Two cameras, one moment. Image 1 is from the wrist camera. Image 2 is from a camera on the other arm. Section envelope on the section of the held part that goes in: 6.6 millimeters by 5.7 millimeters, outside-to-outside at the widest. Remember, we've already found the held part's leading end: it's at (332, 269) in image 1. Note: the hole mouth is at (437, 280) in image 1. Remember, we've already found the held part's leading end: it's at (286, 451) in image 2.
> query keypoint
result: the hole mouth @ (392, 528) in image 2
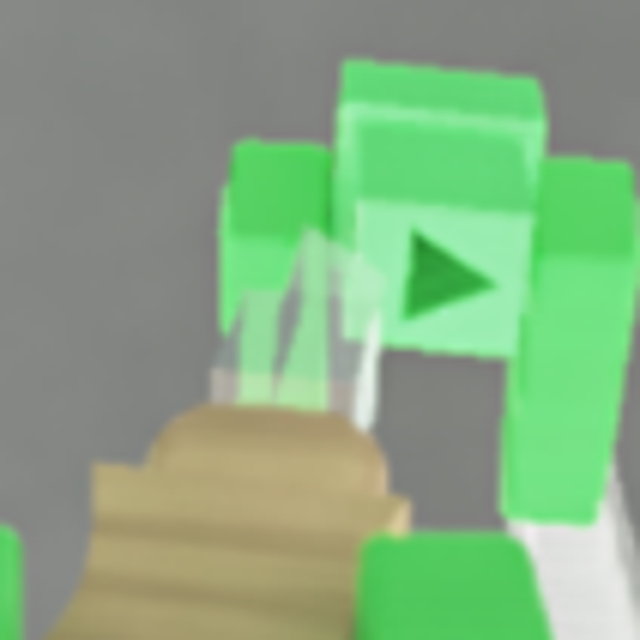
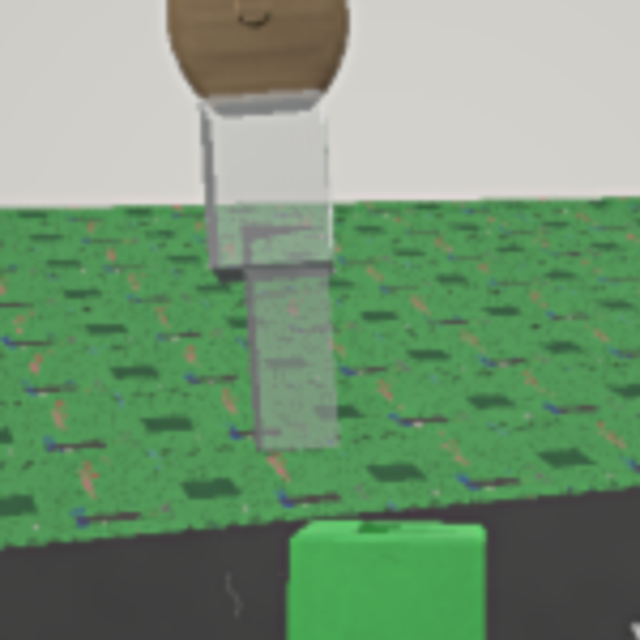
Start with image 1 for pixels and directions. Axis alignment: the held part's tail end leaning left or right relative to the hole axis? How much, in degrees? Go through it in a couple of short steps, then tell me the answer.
Tip at (332, 269)
30 mm back along its center line: (269, 475)
If it were straight, that would be at (318, 513)
The difference has a component of 49.0 px left
At about 17.87 px/mm, that's 49.0 / 17.87 = 2.7 mm
Its tail end leans asin(2.7 / 30) = 5° that way, so its tip points right
Answer: 5° left
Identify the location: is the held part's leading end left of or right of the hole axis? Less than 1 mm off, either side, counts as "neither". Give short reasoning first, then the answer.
Tip at (332, 269), hole at (437, 280)
Gap along the axis ≈ 5.0 mm
Pushed straight in, it lands at (334, 238)
Its miss has a component of 103.4 px left
Scale that way ≈ 13.91 px/mm
Offset = 103.4 / 13.91 = 7.4 mm
Answer: left
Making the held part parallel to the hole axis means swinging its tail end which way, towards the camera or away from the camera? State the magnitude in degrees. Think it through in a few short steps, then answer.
Tip at (332, 269)
30 mm back along its center line: (269, 475)
If it were straight, that would be at (318, 513)
The difference has a component of 34.8 px towards the camera
At about 15.5 px/mm, that's 34.8 / 15.5 = 2.2 mm
Its tail end leans asin(2.2 / 30) = 4° that way, so its tip points away from the camera
Answer: 4° away
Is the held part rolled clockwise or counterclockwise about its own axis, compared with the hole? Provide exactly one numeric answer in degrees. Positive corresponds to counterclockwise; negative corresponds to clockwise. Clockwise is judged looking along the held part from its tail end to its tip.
3
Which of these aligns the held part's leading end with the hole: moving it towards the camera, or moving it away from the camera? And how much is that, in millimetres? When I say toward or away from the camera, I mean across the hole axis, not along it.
3.2 mm away
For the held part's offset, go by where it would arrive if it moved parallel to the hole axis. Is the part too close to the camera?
Yes.
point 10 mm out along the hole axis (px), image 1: (440, 347)
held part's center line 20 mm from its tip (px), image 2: (268, 173)
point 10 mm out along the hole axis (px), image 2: (395, 382)
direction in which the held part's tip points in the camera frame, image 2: [0.07, 0.99, -0.11]
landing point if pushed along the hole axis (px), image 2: (284, 522)
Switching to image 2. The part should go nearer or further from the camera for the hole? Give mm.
Nearer, 3.1 mm.
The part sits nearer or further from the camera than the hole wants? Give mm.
Further, 3.1 mm.
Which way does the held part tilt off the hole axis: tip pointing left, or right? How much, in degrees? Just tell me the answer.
5° right
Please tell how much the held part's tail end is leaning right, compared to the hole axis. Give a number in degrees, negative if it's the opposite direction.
-5
